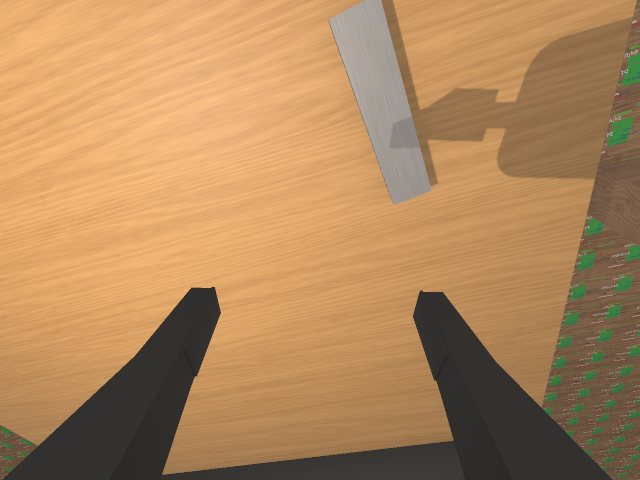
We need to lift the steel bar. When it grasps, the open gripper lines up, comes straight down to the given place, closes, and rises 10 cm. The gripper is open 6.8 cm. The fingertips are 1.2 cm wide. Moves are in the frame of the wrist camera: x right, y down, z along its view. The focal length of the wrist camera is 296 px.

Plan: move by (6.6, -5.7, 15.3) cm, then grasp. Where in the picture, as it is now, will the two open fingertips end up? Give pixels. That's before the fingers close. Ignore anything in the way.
(355, 198) and (434, 199)

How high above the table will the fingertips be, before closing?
0.9 cm

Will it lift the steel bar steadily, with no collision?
No.

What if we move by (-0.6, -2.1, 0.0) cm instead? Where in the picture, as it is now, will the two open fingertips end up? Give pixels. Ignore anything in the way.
(202, 238) and (399, 241)

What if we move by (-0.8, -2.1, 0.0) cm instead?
(195, 237) and (393, 241)

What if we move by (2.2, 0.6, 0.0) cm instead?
(283, 316) and (480, 319)

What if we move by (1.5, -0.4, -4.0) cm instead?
(225, 316) and (549, 322)
